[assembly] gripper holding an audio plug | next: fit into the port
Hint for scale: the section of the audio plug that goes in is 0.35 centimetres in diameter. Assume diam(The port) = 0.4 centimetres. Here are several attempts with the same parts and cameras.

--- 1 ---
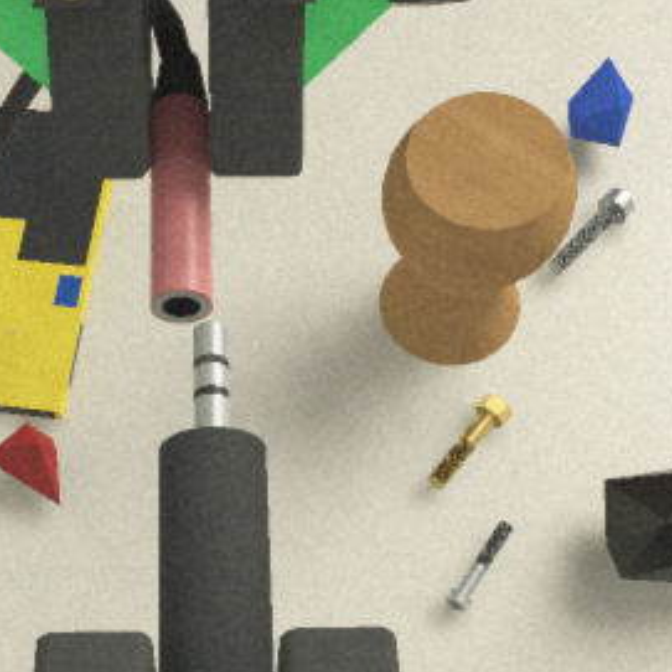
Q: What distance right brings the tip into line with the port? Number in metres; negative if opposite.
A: -0.0030
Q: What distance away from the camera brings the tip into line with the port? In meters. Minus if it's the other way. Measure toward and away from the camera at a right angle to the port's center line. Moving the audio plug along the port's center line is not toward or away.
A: 0.0000
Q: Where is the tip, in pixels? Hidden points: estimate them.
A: [210, 326]

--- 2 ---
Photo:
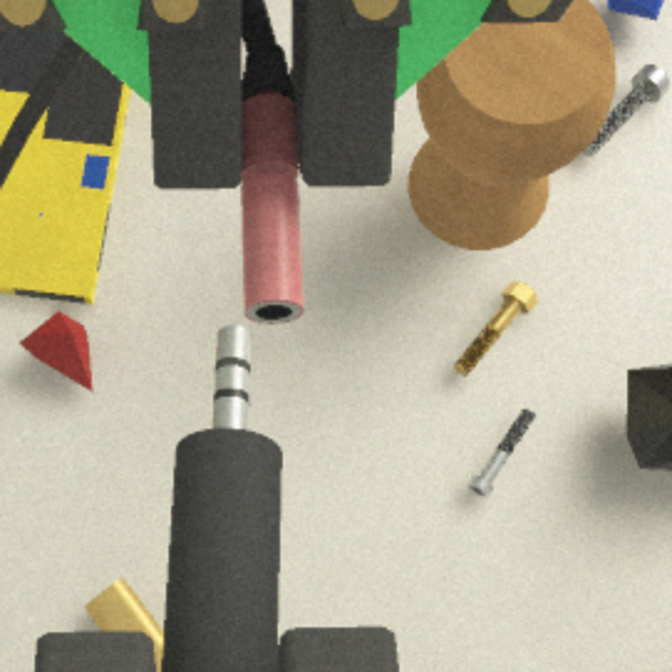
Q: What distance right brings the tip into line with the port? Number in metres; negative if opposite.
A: +0.0042
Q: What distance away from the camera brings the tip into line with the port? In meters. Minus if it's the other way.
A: +0.0069
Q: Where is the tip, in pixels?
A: [234, 330]

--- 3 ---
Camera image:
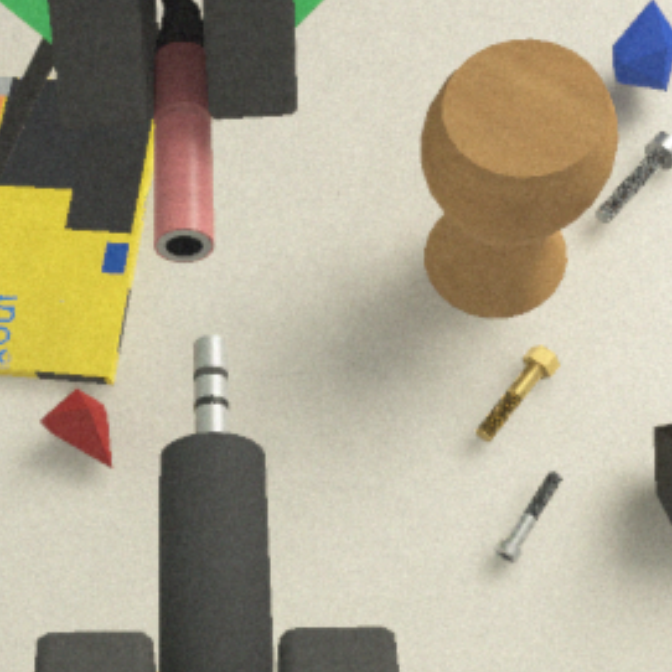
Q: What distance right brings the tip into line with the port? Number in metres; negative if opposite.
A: -0.0026
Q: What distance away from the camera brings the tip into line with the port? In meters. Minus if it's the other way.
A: -0.0005
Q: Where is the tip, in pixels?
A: [210, 341]

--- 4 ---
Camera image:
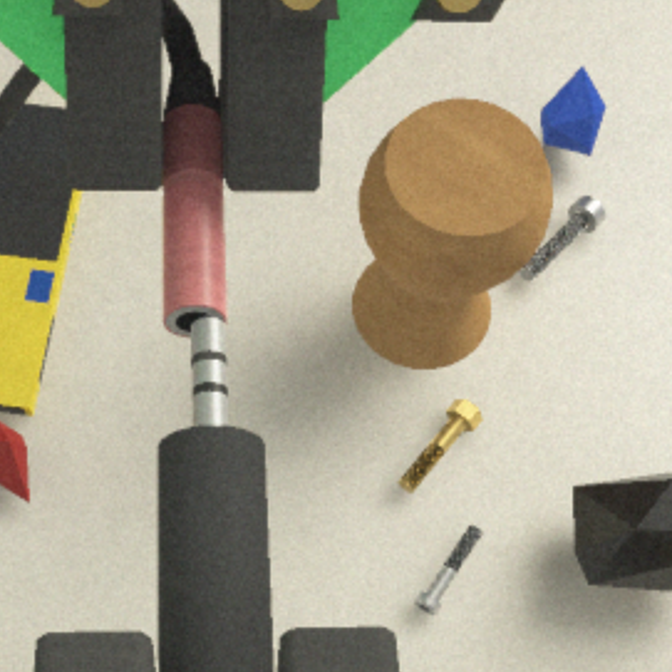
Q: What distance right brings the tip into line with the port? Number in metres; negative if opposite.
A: -0.0013
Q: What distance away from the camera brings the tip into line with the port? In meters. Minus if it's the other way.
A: +0.0002
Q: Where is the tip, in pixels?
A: [208, 322]

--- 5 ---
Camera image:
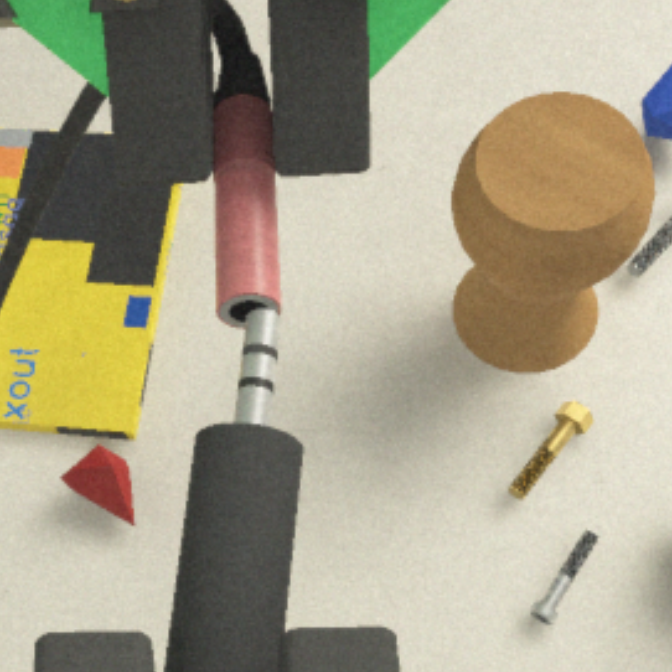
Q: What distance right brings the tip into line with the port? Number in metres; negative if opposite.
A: -0.0016
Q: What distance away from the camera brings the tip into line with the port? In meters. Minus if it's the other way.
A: 0.0000
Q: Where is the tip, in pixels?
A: [264, 313]

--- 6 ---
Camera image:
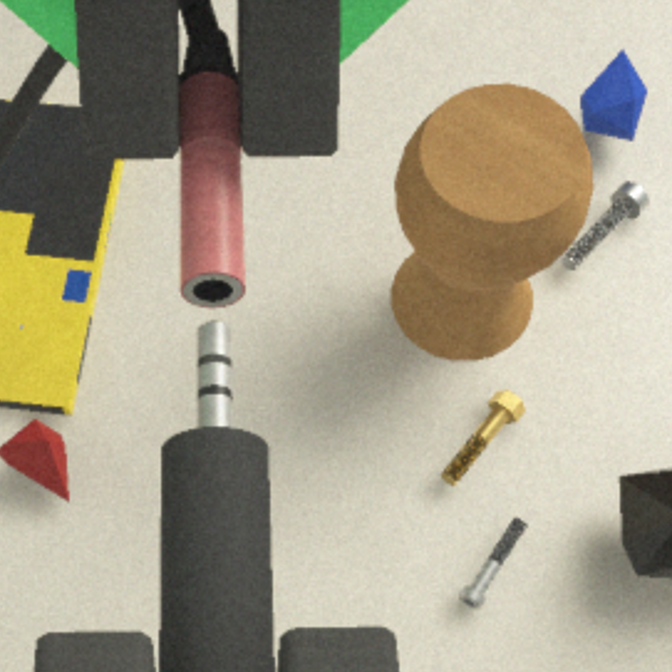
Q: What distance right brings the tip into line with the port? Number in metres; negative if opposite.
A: 0.0000
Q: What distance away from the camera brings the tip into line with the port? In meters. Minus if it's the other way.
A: -0.0038
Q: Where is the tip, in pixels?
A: [213, 326]

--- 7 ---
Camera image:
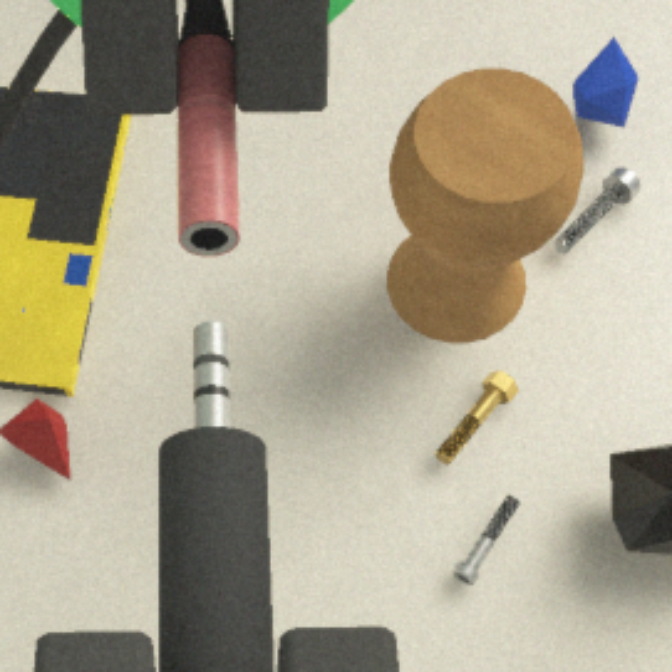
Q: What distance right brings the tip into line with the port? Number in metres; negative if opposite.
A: 0.0000
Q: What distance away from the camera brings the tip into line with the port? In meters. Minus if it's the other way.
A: 0.0000
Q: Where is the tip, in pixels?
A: [210, 326]

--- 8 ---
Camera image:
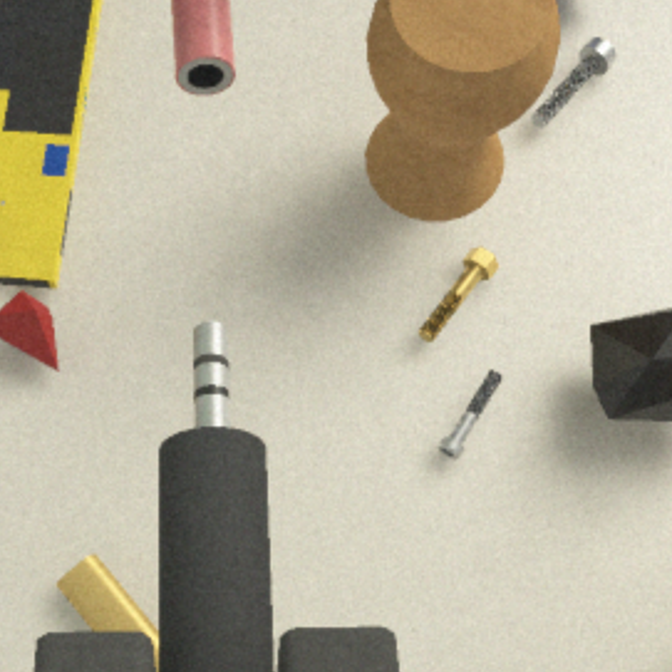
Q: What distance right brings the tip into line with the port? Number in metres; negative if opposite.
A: +0.0011
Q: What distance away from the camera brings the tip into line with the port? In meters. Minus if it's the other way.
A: -0.0020
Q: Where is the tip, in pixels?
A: [210, 326]
